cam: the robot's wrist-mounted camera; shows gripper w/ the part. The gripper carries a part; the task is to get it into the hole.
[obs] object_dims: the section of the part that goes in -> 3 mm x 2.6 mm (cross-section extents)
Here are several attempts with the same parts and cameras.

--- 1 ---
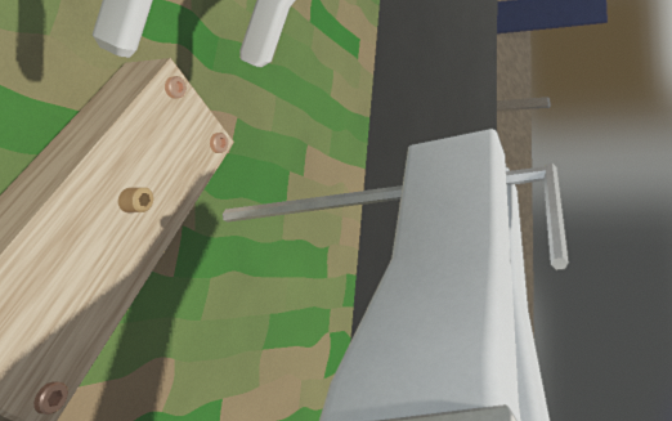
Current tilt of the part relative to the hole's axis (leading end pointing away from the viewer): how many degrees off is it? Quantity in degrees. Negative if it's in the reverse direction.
-7.6
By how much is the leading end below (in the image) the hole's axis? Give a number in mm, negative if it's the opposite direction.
4.0
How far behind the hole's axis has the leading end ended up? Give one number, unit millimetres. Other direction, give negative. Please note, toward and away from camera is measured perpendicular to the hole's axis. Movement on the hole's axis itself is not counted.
5.6
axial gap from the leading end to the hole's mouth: 18.0 mm

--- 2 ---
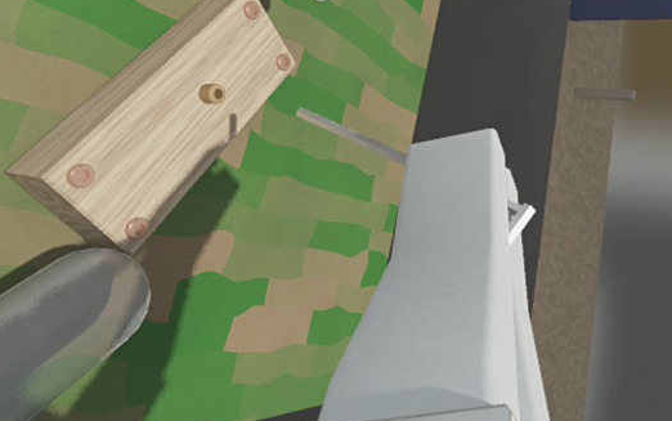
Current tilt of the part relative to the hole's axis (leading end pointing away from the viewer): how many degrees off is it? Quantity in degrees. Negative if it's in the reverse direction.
11.0
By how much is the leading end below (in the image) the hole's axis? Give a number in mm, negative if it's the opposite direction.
3.8
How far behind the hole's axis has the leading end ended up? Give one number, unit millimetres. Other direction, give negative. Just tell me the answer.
3.2
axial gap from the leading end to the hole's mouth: 28.2 mm

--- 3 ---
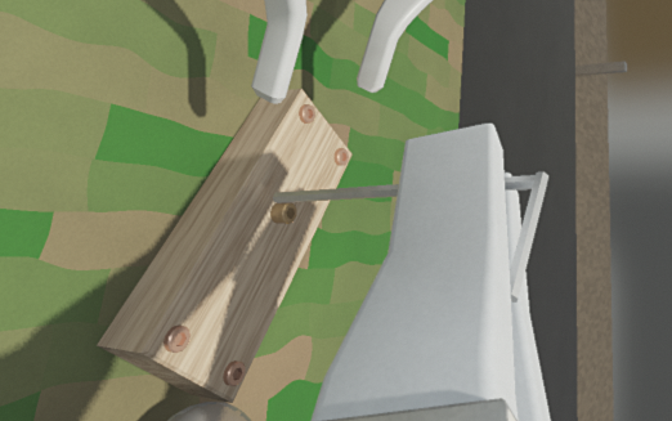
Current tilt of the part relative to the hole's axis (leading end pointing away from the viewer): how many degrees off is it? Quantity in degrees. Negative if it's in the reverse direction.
4.3
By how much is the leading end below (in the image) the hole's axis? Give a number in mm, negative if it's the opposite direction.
-4.0
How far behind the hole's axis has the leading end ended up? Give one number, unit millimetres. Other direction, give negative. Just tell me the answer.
-8.9
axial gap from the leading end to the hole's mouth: 2.8 mm

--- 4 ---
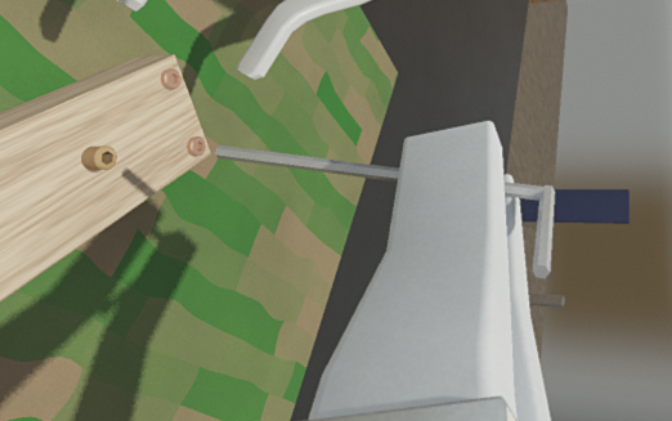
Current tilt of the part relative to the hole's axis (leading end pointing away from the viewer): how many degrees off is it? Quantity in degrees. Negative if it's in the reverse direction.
-11.6
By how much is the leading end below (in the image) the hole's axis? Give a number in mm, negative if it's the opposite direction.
-0.9
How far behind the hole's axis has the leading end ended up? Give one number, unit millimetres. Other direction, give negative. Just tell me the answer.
3.3
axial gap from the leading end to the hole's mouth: 29.7 mm
